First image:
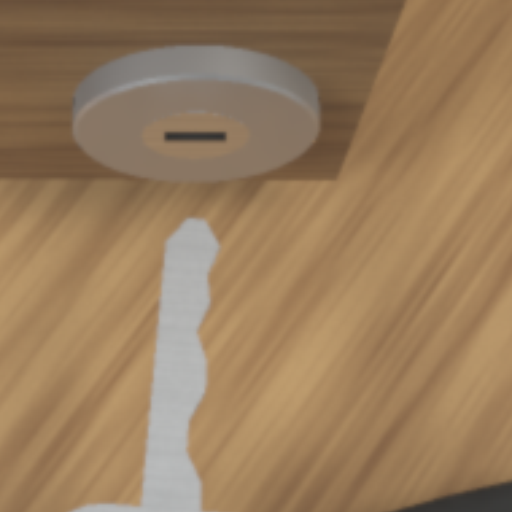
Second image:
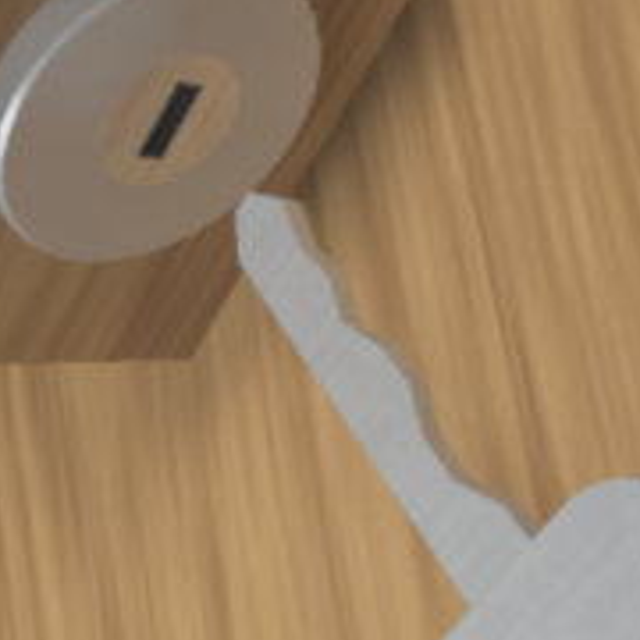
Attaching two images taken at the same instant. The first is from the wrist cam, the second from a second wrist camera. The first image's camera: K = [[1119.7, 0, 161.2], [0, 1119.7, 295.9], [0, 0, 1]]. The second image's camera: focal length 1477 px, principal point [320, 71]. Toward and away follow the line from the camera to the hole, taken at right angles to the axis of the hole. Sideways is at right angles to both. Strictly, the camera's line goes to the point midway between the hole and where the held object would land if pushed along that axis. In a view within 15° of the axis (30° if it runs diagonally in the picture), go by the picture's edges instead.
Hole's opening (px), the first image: [195, 136]
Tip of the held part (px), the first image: [196, 221]
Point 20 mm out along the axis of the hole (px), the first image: [196, 304]
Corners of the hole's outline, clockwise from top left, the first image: [164, 131], [226, 131], [225, 141], [164, 141]
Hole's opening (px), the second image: [169, 121]
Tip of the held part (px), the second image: [251, 202]
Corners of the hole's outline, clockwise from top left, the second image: [177, 81], [203, 85], [162, 159], [135, 156]
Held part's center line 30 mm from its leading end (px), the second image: [490, 544]
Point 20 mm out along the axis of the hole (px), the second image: [314, 295]
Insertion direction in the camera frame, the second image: [-0.55, -0.56, 0.62]
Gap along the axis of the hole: 9.9 mm
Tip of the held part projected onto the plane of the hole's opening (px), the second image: [183, 122]
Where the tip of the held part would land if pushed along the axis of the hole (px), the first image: [195, 141]
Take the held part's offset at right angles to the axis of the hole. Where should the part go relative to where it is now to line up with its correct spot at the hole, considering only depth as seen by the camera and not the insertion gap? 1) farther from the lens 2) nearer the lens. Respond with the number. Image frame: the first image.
2
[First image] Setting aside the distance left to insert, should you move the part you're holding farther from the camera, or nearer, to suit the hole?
Nearer
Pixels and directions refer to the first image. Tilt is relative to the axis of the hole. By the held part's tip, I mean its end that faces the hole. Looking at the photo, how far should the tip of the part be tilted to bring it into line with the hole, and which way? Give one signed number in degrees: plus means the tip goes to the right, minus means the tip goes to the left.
-5°
